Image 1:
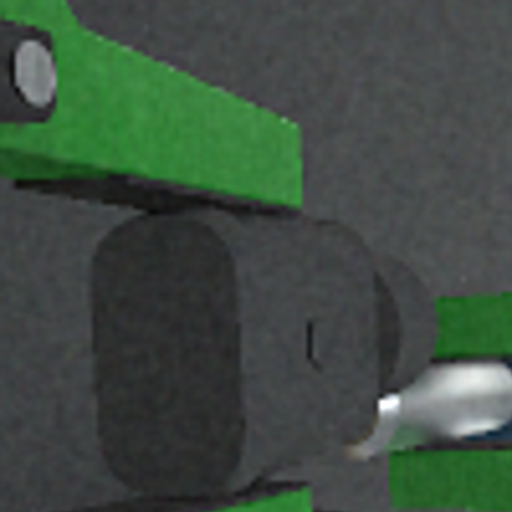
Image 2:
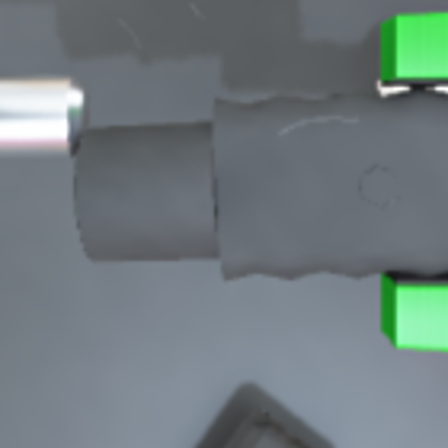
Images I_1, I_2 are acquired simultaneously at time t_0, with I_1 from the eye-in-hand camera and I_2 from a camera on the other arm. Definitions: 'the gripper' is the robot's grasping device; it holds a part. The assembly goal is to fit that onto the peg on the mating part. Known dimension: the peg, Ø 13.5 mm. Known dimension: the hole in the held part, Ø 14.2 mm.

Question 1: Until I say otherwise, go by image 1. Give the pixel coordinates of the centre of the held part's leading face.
(362, 325)
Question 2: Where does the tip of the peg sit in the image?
(348, 413)
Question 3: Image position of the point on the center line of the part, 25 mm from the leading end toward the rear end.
(307, 334)
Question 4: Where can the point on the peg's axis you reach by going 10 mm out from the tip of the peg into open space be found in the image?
(318, 417)
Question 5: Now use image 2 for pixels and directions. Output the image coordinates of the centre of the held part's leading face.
(92, 194)
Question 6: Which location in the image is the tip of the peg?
(85, 117)
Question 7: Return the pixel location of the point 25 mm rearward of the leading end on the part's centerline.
(246, 188)
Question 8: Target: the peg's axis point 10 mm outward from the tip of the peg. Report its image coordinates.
(145, 117)
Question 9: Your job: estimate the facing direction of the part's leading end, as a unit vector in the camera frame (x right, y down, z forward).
[-0.98, 0.06, 0.16]
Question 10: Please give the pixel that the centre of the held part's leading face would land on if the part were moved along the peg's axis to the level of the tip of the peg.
(82, 194)
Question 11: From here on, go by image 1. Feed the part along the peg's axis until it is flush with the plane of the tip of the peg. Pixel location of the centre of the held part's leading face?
(367, 325)
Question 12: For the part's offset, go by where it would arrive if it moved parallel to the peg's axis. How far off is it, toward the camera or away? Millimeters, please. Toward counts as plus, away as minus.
+4 mm
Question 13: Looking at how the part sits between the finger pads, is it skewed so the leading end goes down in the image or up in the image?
Up
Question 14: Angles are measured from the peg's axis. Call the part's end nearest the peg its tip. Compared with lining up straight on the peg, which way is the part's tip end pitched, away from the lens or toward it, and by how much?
Away from the lens, 8°
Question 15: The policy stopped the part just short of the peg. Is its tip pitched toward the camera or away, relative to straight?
Its tip is pitched away from the camera.
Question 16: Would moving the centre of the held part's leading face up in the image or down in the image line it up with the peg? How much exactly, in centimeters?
1.2 cm down
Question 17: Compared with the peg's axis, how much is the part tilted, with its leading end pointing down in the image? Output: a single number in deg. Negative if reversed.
-3
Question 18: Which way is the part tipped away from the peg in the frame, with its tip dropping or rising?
rising
